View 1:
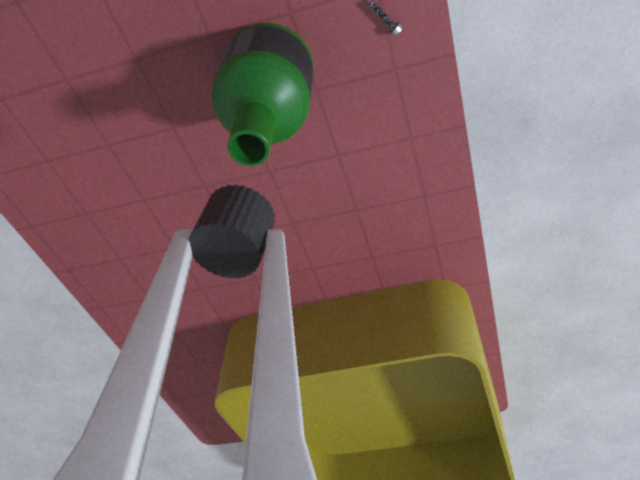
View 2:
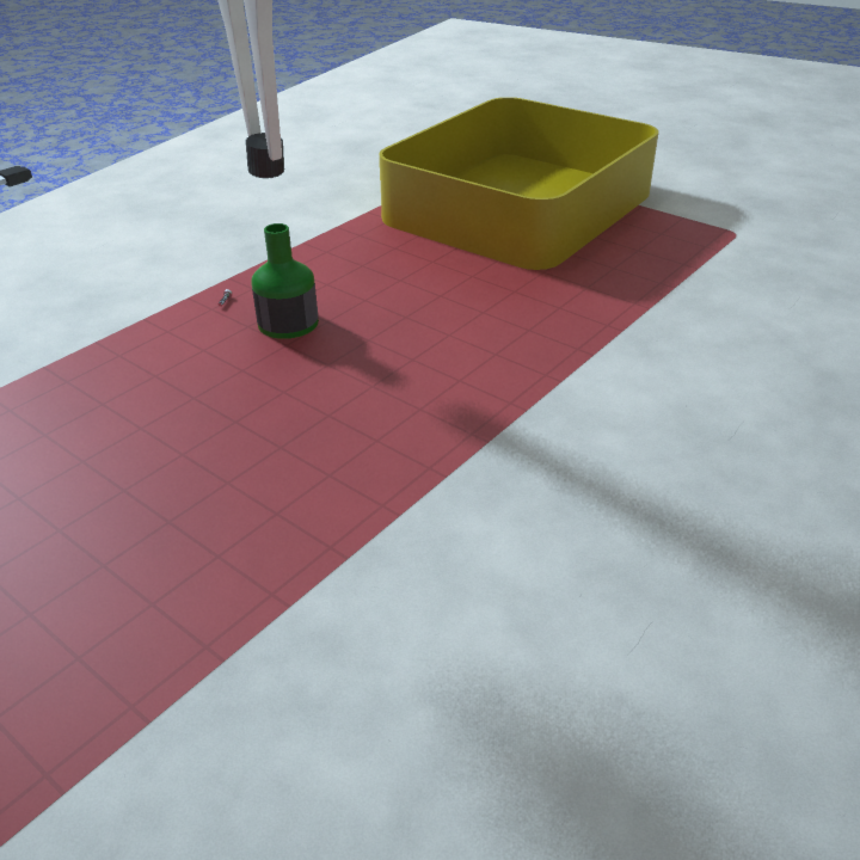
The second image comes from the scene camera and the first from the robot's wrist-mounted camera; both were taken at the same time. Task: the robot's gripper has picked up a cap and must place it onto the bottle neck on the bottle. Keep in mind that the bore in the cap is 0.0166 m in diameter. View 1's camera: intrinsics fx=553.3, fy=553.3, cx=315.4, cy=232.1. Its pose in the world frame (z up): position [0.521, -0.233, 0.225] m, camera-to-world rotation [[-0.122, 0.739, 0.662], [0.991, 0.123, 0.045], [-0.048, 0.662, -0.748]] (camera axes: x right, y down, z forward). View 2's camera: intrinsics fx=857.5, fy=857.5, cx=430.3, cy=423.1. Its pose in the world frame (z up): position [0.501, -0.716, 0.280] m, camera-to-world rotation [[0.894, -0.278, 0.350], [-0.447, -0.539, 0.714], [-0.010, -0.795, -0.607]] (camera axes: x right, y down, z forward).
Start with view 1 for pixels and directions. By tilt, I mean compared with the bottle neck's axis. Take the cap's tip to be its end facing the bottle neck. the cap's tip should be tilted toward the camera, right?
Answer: no
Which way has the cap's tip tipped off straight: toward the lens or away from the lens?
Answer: Toward the lens, by 2°.
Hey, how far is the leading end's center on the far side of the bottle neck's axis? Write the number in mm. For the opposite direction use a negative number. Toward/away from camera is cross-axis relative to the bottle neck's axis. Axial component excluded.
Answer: -1.1
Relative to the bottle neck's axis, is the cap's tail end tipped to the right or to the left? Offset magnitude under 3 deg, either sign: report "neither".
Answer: Left
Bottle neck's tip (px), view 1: (248, 149)
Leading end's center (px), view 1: (241, 212)
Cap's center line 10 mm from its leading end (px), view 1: (231, 234)
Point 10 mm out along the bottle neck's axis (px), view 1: (244, 165)
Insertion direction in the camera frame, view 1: [0.05, -0.66, 0.75]
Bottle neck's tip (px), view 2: (276, 228)
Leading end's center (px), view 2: (266, 169)
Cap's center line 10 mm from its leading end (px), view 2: (265, 153)
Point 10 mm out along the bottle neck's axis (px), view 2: (274, 212)
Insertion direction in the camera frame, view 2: [0.01, 0.79, 0.61]
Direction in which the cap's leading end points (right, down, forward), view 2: [-0.07, 0.73, 0.68]
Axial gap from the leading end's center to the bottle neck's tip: 34.6 mm
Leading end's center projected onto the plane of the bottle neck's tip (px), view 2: (273, 226)
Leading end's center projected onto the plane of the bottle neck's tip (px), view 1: (256, 148)
